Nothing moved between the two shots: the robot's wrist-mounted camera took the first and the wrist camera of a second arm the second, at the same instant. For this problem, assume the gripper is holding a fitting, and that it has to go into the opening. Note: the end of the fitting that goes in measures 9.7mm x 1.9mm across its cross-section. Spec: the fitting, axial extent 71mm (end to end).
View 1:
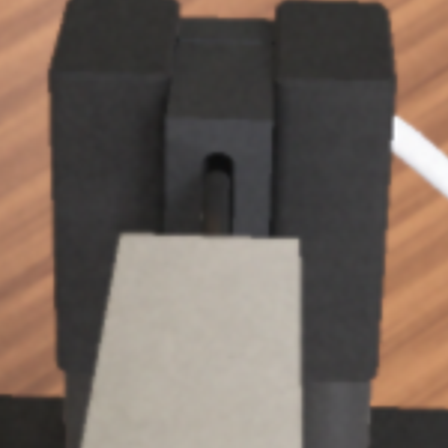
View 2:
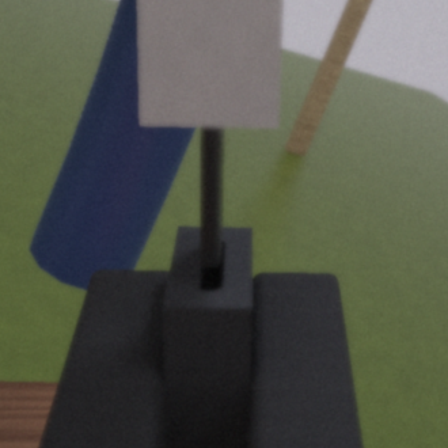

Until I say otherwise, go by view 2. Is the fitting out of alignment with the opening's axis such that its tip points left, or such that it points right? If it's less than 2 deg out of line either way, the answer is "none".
none
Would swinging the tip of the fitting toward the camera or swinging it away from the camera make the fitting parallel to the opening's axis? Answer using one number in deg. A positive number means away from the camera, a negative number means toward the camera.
0
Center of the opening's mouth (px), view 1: (217, 211)
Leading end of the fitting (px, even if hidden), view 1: (216, 224)
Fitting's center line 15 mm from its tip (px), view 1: (208, 318)
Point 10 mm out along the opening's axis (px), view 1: (212, 270)
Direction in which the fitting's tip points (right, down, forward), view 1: [0.01, -0.36, 0.93]
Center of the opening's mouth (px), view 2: (211, 263)
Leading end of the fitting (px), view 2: (212, 243)
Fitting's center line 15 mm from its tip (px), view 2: (213, 107)
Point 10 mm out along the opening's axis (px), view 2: (212, 175)
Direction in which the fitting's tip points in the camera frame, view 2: [-0.03, 0.96, 0.29]
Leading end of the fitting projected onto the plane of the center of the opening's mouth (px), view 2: (211, 263)
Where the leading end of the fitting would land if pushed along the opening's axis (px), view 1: (217, 211)
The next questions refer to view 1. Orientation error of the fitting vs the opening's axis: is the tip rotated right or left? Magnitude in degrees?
0 deg
